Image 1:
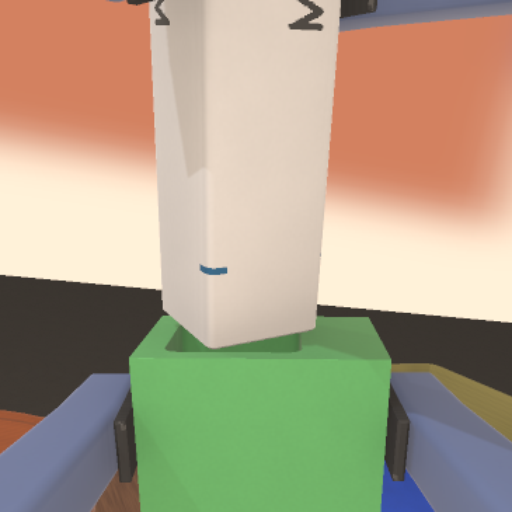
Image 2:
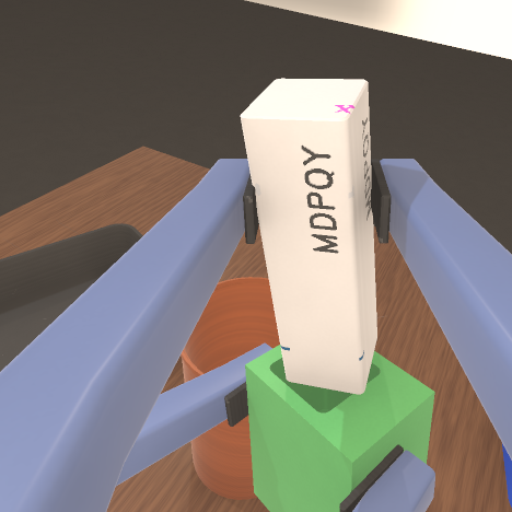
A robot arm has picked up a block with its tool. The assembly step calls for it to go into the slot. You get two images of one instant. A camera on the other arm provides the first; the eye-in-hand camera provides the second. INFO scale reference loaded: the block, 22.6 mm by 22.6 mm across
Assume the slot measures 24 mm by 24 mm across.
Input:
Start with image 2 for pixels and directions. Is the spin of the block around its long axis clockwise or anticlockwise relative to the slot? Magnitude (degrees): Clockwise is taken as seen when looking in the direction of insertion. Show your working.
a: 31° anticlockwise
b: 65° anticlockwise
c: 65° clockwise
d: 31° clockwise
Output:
Across its tip, its midline runs from [298, 350] to [370, 362]
Matched to the slot, that would run from [308, 337] to [360, 378]
So it's rolled about 31° anticlockwise
=> a
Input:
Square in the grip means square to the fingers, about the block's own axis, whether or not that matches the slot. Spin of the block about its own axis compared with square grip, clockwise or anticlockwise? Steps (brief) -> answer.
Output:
Across its tip, its midline runs from [298, 350] to [370, 362]
Square in the fingers, that would run from [296, 359] to [370, 354]
So it's rolled about 16° clockwise
=> Clockwise
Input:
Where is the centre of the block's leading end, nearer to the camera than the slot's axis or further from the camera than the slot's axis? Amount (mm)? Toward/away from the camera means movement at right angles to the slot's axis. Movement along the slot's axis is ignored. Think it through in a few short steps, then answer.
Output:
Image 2: tip at [333, 356], slot at [324, 369]
Image 1: tip at [237, 319], slot at [236, 335]
Let g be the gap along the axis, d the offset away from image 2's camera, and s the offset to the right in image 2
s ≈ 2.5 mm
In image 2 it looks 3.4 mm out along the axis: 0.73 g + 0.68 d - 0.01 s = 3.4
In image 1 it looks 3.0 mm out along the axis: 0.97 g + 0.18 d + 0.16 s = 3.0
Solving: g = 2.2 mm, d = 2.7 mm
=> Further, 2.7 mm
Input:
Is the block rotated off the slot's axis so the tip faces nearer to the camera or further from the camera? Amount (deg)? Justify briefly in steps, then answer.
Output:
If it were straight, the block would be seen about 49° from end-on
It's seen about 41° from end-on
Its back end leans 49 - 41 = 8° nearer to the camera, so its tip points further from the camera
=> Further, 8°
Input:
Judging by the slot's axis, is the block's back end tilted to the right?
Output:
No
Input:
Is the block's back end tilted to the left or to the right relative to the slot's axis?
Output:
Left
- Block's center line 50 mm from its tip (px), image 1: [241, 13]
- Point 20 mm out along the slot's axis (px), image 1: [235, 224]
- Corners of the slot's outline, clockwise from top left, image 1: [182, 320], [299, 321], [302, 352], [162, 351]
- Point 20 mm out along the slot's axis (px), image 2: [325, 312]
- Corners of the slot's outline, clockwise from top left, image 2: [266, 367], [326, 330], [383, 371], [322, 416]
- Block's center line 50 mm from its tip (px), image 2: [318, 215]
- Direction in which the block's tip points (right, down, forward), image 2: [0.09, 0.86, 0.51]
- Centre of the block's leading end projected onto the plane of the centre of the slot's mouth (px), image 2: [333, 362]
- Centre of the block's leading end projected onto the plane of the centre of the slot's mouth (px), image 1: [237, 330]
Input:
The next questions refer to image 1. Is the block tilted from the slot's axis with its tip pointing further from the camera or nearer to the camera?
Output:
Further
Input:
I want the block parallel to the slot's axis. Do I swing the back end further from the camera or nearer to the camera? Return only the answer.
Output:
Further
